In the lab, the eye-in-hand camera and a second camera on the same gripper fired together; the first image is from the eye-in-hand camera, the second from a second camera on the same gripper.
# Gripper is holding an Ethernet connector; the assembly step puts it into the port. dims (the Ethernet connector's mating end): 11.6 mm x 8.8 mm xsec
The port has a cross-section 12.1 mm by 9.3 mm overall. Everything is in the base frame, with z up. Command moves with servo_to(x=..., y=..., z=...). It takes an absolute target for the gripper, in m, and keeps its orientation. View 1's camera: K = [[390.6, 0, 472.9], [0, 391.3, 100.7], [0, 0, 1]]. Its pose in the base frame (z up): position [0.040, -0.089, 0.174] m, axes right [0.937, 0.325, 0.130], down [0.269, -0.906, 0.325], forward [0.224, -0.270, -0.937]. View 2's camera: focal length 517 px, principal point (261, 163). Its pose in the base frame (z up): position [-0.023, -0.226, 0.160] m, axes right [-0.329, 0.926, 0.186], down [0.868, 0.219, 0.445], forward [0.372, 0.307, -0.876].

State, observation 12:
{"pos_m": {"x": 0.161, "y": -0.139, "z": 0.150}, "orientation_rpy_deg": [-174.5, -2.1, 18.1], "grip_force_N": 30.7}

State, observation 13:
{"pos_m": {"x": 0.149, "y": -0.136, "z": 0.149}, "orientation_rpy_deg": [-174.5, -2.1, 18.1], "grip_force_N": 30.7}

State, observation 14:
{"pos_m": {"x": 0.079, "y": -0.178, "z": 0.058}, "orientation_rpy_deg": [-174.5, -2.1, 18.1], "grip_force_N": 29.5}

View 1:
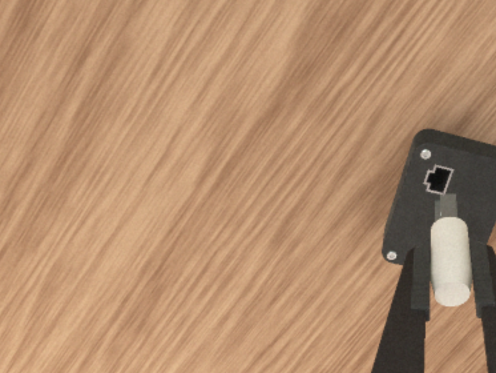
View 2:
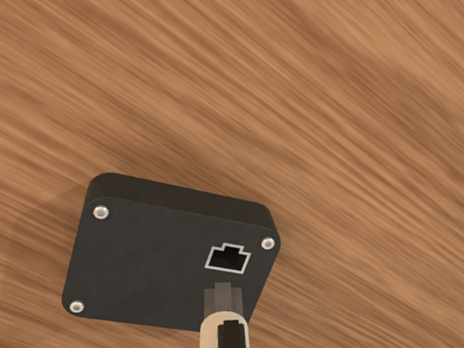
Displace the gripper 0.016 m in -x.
servo_to(x=0.063, y=-0.178, z=0.058)
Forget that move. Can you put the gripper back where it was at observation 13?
servo_to(x=0.149, y=-0.136, z=0.149)
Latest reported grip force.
29.5 N
